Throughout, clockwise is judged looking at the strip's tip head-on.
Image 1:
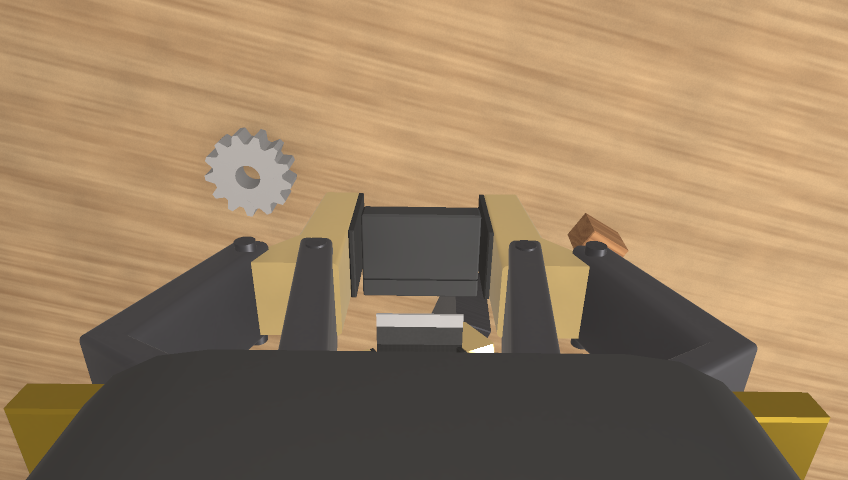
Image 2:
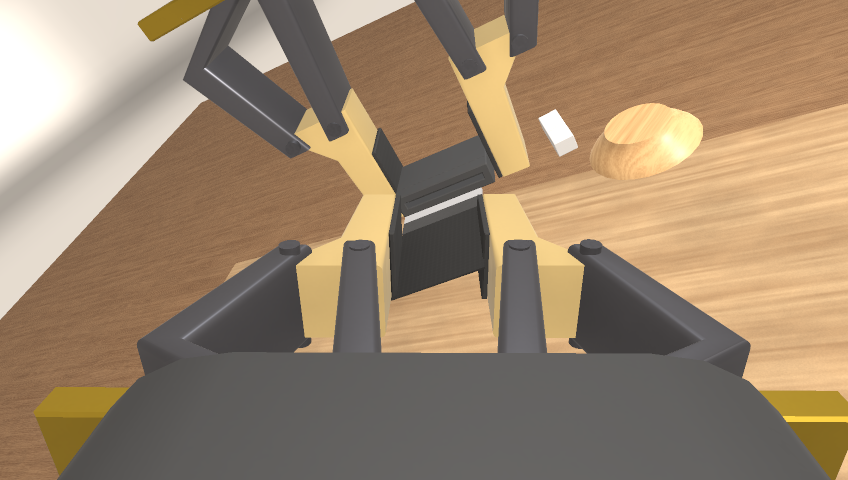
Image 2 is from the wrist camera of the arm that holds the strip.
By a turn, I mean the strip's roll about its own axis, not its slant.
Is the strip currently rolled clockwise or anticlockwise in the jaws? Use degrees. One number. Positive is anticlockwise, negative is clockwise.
-25
